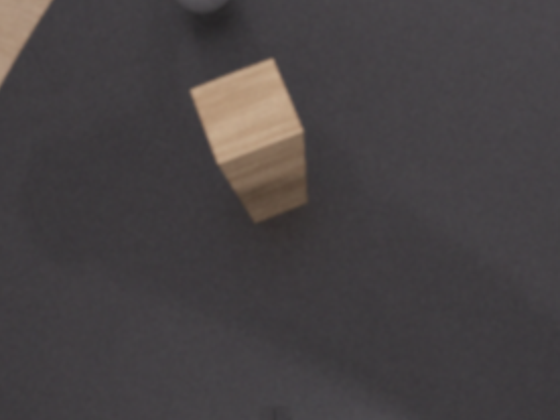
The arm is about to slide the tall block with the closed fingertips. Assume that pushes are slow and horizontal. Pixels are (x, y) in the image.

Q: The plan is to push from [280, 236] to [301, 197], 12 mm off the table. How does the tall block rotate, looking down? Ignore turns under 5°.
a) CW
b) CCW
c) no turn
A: b
